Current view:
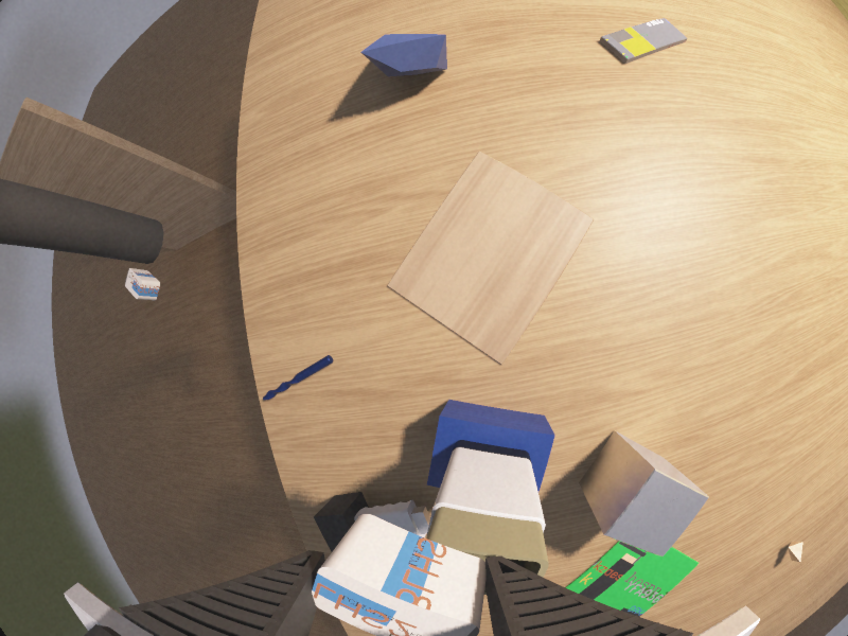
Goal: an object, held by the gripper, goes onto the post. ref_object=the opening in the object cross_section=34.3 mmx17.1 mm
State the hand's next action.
Swing the object's rear end 2.6° towards the camera, pivoting on its leading end. Roll it 11.7° counterclockwise, as seen from its rear end. Move the object 18.3 mm right and 1.4 mm away from the camera. Then slide it straight on.
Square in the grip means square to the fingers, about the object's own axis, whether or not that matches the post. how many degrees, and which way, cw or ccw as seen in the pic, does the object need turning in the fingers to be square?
20.4° ccw
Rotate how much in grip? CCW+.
+20.4°
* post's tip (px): (481, 574)
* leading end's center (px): (414, 559)
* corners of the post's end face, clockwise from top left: (424, 540), (551, 560), (532, 599), (415, 580)
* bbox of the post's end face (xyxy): [415, 540, 551, 599]
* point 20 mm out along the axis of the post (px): (475, 628)
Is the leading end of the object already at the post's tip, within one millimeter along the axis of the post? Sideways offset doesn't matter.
yes
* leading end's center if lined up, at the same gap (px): (481, 575)
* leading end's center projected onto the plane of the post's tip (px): (414, 558)
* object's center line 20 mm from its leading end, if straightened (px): (393, 611)
